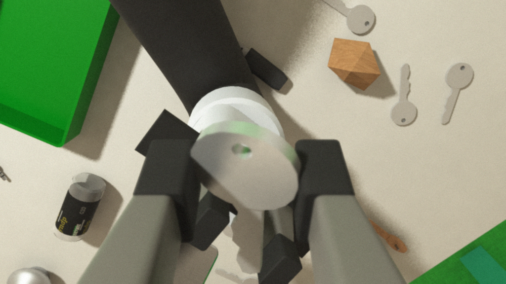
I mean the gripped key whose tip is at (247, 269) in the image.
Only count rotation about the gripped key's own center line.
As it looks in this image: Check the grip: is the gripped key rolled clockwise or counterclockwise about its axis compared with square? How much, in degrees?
Clockwise, 17°
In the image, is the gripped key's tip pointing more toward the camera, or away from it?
Away
